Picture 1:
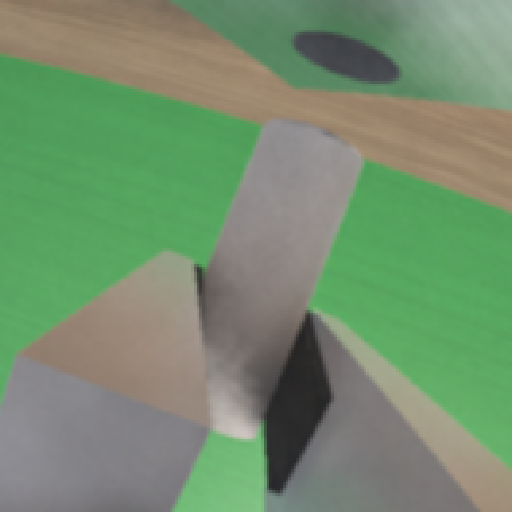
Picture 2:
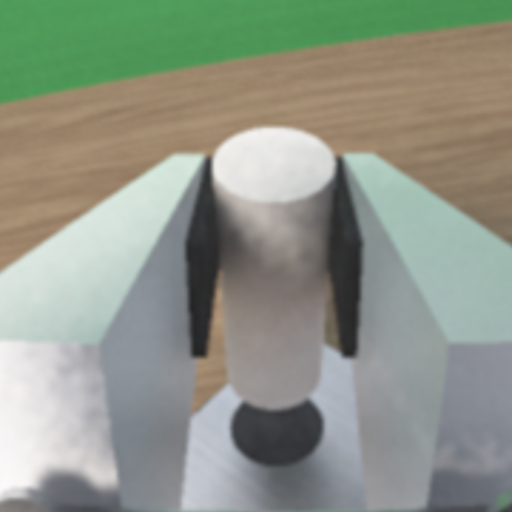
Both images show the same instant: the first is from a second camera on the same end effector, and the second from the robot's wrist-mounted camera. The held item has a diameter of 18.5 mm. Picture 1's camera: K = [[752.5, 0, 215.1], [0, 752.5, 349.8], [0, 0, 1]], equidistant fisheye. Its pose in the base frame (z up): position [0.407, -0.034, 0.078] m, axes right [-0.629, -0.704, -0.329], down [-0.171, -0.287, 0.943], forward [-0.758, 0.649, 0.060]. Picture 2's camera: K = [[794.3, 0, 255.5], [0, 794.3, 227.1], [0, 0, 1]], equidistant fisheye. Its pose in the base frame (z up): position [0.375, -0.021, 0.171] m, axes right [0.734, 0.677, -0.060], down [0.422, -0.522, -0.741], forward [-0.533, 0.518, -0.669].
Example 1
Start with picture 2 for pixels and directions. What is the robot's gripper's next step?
Swing the held item's rear end 2° left, pivoting on its tip. Move the held item 2.2 mm to the near side. Then push it straight in.
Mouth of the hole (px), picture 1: (346, 58)
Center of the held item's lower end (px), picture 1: (315, 139)
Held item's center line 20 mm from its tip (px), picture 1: (273, 245)
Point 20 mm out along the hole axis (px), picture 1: (310, 161)
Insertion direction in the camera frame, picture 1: [0.33, -0.94, -0.06]
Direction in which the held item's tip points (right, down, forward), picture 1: [0.37, -0.93, -0.06]
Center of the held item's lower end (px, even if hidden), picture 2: (274, 373)
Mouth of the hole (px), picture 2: (276, 426)
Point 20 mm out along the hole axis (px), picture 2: (272, 368)
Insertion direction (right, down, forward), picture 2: [0.06, 0.74, 0.67]
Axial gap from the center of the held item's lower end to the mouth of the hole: 15.5 mm
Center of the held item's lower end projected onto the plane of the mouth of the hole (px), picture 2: (277, 417)
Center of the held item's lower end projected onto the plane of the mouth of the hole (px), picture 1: (342, 61)
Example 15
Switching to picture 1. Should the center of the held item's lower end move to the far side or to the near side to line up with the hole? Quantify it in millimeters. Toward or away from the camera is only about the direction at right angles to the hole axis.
2.1 mm to the near side
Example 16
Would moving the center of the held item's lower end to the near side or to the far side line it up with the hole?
Near side
